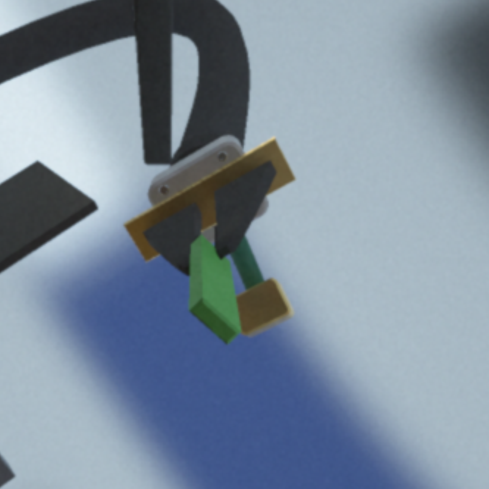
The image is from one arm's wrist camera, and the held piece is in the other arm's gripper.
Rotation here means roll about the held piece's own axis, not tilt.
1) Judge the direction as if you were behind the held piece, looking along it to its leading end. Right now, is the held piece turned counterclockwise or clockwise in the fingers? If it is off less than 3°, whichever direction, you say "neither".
Clockwise
